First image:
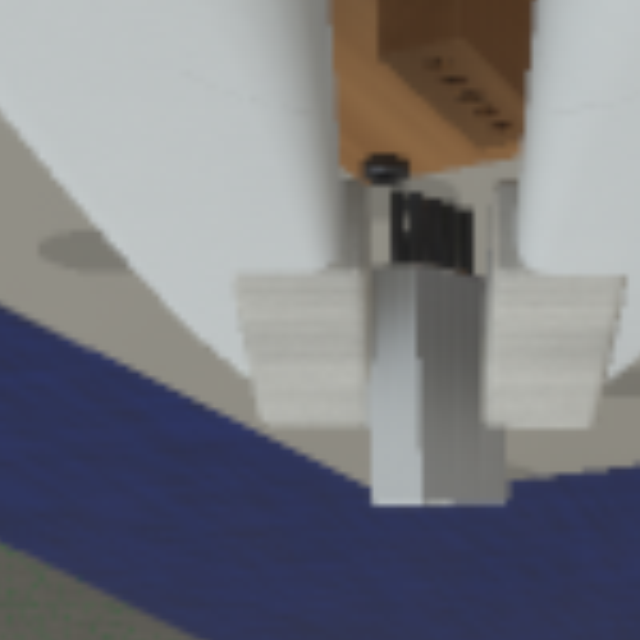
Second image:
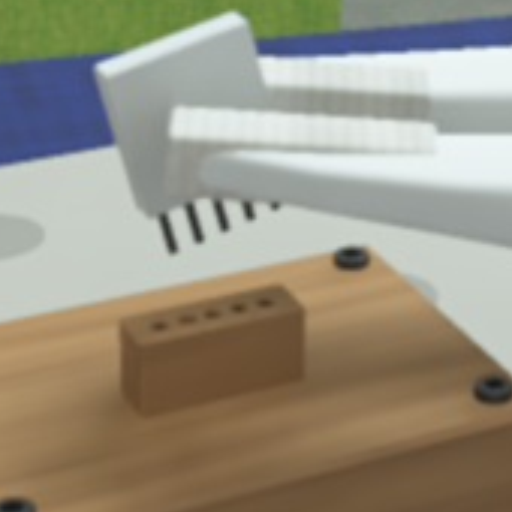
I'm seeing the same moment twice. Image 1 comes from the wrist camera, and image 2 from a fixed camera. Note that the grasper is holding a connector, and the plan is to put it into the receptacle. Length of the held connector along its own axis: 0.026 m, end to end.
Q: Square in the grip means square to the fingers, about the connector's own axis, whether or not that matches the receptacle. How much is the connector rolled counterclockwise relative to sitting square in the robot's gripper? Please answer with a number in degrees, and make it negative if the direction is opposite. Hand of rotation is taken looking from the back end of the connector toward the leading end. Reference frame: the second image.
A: 24

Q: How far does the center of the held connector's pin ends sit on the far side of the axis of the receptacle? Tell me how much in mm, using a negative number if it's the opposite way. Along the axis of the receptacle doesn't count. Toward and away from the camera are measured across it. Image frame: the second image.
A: 3

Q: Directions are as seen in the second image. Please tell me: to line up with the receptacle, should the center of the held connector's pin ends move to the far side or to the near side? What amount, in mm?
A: 3 mm to the near side

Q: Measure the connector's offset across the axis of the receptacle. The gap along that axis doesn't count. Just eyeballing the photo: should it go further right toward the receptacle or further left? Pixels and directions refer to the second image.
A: It should go further left.

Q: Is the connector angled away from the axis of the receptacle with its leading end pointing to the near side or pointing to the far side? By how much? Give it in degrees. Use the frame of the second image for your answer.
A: 1 degree to the far side

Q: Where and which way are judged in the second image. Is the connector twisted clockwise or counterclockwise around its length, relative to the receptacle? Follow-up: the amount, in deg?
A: 0 degrees

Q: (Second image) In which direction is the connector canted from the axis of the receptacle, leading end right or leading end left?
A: Right

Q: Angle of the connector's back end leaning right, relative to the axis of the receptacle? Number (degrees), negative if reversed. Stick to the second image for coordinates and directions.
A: -14
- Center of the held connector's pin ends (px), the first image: (432, 198)
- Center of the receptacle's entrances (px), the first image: (470, 97)
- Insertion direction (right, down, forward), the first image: [0.00, -0.98, 0.21]
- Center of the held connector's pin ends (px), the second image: (225, 229)
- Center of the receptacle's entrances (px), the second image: (212, 313)
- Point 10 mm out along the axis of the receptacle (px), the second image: (211, 241)
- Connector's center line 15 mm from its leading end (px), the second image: (194, 123)
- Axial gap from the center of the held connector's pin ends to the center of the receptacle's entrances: 10 mm
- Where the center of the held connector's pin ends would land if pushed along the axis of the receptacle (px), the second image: (226, 301)
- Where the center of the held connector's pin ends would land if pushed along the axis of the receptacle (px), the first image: (431, 90)
